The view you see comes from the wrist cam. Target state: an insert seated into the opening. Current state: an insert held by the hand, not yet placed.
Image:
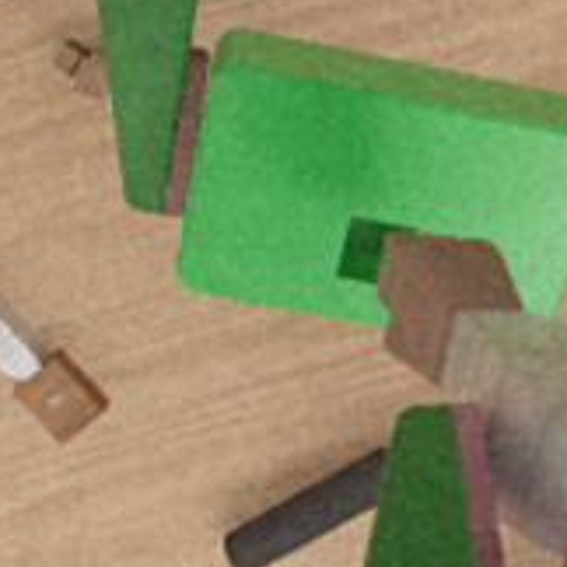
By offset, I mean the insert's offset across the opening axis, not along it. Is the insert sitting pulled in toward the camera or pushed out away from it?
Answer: Pulled in toward the camera, 3 mm.
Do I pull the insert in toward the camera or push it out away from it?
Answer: Push it out away from the camera, 3 mm.
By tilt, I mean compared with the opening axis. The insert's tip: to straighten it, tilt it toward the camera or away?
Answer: Away, by 6°.
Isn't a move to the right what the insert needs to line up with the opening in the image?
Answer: No
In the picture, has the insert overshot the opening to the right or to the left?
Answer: It has overshot to the right.
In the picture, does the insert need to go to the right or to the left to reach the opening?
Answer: It needs to go to the left.
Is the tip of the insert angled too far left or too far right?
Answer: Too far left
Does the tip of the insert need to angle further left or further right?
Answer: Further right
